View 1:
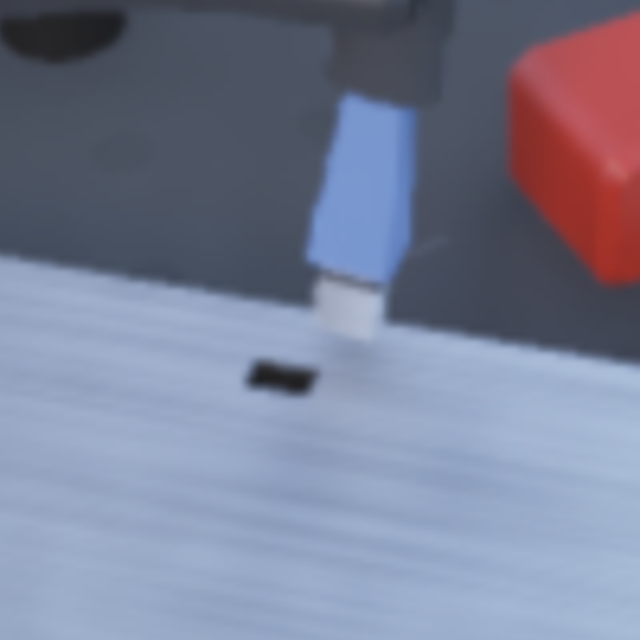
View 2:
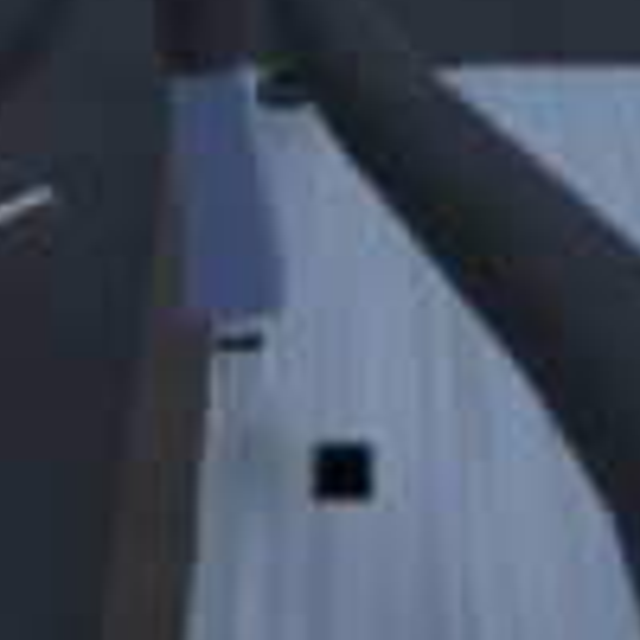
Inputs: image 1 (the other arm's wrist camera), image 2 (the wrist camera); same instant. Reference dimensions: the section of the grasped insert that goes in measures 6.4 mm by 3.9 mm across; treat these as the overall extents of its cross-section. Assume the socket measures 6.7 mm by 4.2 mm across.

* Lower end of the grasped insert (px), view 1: [347, 323]
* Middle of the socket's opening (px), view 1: [281, 377]
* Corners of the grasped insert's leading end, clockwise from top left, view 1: [323, 304], [381, 321], [371, 343], [312, 326]
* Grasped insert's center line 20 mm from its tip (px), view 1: [370, 165]
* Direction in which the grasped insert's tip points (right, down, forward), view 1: [-0.14, 0.68, 0.72]
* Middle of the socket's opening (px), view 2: [342, 471]
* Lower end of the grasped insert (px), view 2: [251, 407]
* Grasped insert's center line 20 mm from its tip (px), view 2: [223, 170]
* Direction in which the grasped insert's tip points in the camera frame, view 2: [0.11, 0.97, 0.20]
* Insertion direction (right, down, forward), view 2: [0.03, 0.94, 0.34]
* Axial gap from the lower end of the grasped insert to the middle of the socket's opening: 2.4 mm
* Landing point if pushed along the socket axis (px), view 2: [252, 432]
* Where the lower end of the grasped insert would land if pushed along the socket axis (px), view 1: [348, 341]

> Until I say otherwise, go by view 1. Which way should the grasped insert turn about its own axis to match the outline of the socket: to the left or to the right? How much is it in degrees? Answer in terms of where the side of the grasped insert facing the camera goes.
0 degrees

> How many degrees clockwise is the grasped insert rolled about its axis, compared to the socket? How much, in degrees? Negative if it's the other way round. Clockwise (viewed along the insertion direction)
0

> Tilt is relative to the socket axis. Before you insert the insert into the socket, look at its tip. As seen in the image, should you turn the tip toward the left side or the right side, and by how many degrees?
The right side, 9 degrees

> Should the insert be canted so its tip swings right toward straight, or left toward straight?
Right

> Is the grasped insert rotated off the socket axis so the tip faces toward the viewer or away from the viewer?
Toward

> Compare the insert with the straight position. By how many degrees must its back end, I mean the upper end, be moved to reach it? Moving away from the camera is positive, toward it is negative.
-2°

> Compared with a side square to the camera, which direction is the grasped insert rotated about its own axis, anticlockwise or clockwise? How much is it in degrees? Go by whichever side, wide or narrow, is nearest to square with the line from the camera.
Unclear from this view: somewhere between 16 degrees clockwise and 20 degrees anticlockwise. I'd look again from closer, or from another side.

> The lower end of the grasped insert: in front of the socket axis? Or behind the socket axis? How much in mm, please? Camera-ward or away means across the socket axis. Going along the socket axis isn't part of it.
5.0 mm behind

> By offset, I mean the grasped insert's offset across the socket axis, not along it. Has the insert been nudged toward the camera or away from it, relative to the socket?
Away from it

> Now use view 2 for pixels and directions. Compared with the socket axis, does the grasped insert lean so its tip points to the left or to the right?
Right

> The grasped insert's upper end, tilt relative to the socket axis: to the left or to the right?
Left
